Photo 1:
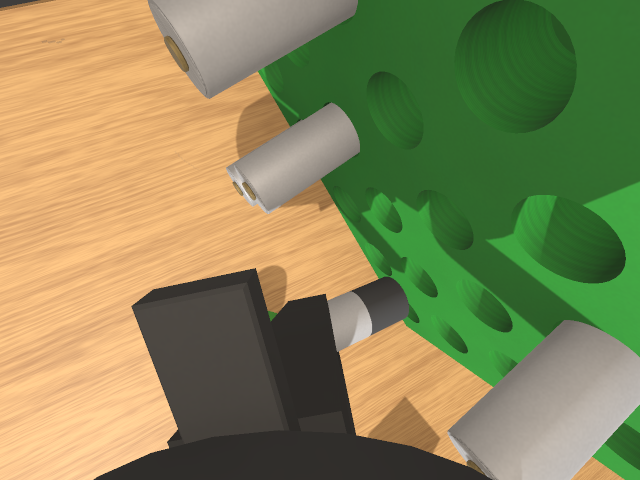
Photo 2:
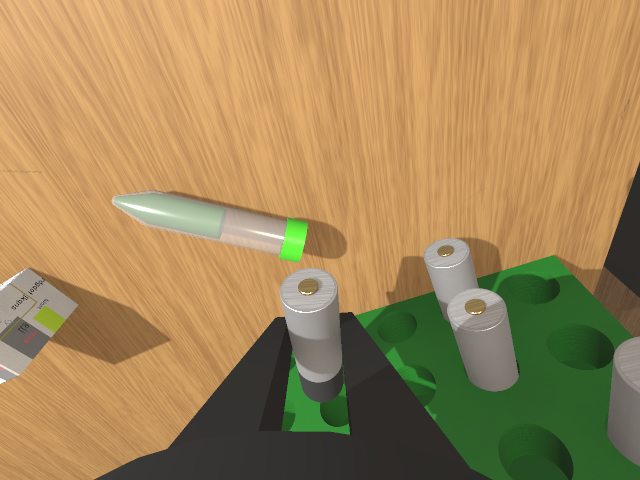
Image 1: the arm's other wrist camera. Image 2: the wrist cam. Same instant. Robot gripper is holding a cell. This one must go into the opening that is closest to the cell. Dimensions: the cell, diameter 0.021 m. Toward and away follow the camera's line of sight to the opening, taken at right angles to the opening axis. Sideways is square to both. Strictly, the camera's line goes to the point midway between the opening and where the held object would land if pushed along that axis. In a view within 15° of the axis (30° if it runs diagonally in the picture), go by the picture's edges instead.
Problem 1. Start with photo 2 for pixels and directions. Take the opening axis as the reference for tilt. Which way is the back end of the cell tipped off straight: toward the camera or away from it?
The back end is tipped toward the camera.
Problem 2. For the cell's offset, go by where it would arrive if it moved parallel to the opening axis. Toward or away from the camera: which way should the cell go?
Toward the camera
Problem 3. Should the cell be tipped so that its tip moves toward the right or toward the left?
Its tip should move toward the right.
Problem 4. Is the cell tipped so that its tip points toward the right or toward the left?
Its tip points toward the left.
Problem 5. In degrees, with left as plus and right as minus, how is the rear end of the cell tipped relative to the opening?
-13°
